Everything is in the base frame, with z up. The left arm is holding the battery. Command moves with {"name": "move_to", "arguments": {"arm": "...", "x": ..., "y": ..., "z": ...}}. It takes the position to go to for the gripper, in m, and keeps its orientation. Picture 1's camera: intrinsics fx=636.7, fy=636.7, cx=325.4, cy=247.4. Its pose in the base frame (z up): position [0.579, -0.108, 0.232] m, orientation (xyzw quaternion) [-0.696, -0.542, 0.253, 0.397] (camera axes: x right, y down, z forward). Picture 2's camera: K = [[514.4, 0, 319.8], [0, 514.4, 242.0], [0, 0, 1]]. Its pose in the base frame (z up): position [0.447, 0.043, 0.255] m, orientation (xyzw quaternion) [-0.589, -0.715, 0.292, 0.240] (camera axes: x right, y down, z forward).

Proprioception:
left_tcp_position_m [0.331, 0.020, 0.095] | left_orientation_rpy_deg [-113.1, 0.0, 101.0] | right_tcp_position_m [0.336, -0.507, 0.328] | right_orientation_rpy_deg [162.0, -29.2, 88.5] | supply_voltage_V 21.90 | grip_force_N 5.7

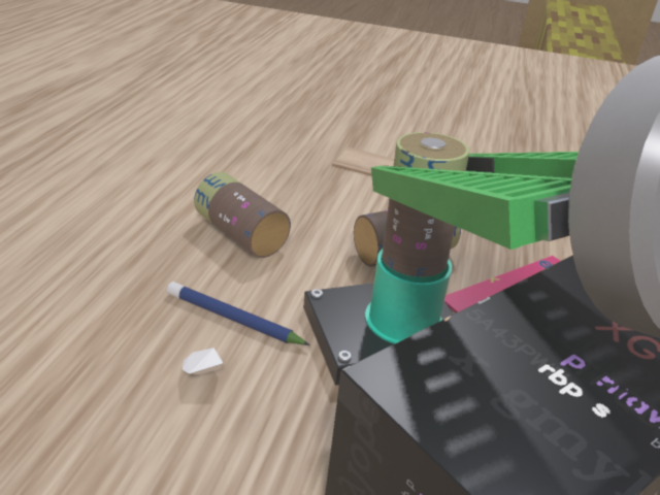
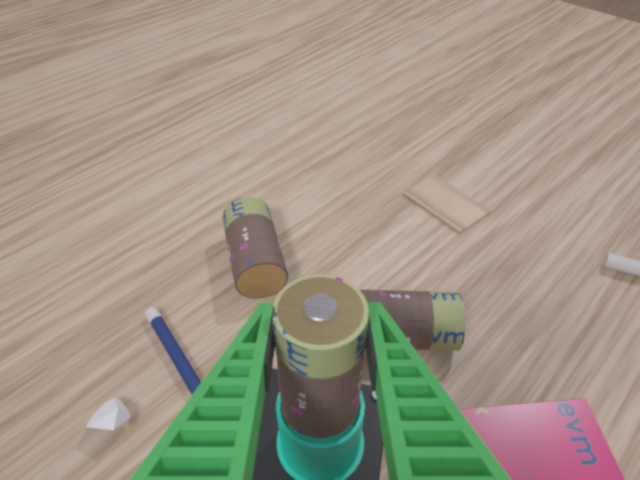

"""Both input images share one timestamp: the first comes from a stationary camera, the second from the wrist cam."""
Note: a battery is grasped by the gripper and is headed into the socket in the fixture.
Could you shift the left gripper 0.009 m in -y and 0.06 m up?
{"name": "move_to", "arguments": {"arm": "left", "x": 0.331, "y": 0.011, "z": 0.155}}

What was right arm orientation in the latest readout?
[162.0, -29.2, 88.5]
